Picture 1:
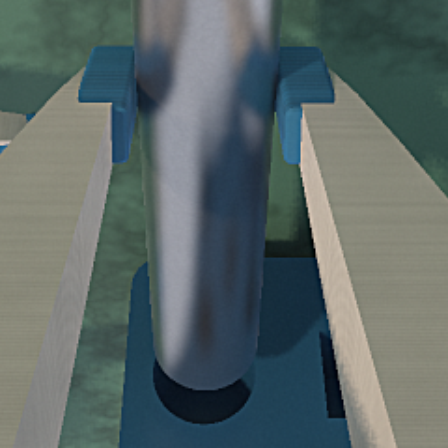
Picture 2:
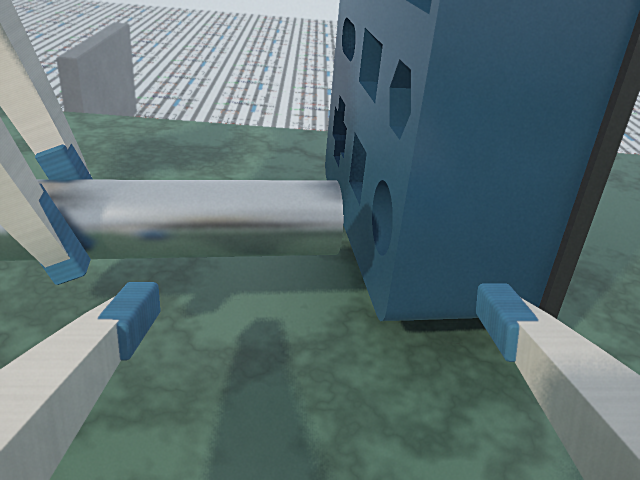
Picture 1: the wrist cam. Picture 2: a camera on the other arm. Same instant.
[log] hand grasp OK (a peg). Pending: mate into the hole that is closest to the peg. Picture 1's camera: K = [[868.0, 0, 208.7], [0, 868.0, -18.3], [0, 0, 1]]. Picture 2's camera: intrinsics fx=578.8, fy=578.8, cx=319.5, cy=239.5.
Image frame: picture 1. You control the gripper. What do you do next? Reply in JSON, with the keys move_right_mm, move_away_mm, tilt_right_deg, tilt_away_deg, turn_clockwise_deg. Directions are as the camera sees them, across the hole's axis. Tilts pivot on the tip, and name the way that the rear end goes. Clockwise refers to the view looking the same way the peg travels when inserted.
{"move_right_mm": -0.3, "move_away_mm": 0.0, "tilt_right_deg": 0, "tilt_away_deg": 0, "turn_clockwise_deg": 0}
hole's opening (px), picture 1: [204, 372]
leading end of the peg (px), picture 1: [205, 338]
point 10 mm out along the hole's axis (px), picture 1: [204, 349]
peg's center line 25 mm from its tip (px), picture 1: [205, 271]
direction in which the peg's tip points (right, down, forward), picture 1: [-0.01, 0.78, 0.62]
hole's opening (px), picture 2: [381, 218]
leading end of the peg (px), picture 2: [335, 217]
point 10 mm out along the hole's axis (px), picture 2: [349, 218]
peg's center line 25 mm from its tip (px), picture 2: [252, 218]
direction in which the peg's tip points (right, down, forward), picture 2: [0.99, -0.01, 0.16]
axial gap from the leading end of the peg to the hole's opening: 14.3 mm
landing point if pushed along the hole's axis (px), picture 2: [381, 217]
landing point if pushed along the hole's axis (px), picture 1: [205, 372]
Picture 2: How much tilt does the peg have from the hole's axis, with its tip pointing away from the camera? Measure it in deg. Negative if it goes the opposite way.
0
